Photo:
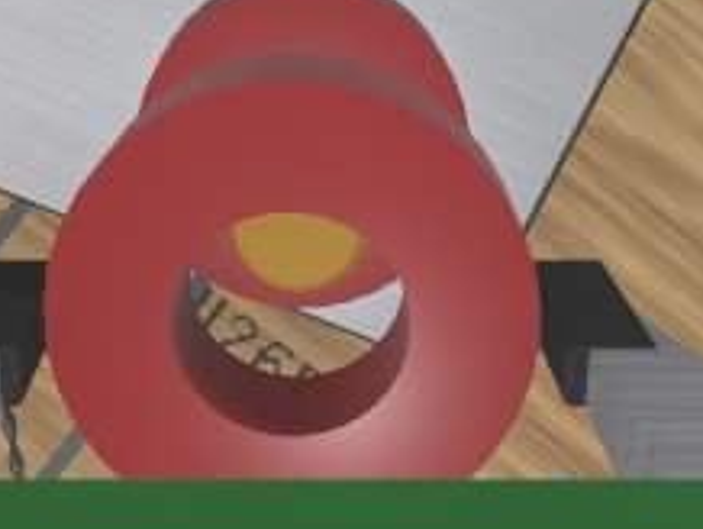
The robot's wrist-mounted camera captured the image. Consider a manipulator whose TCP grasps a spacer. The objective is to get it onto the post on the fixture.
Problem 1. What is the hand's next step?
Swing the spacer's back end 2° right, pivoting on its leading end. Then slide it straight on.
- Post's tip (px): (301, 232)
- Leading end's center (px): (296, 276)
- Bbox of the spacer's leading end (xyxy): [75, 53, 520, 475]
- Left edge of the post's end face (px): (244, 231)
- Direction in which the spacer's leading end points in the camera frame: [0.05, -0.33, 0.94]
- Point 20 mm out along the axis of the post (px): (300, 280)
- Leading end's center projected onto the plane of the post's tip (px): (297, 236)
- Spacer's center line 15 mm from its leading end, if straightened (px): (295, 319)
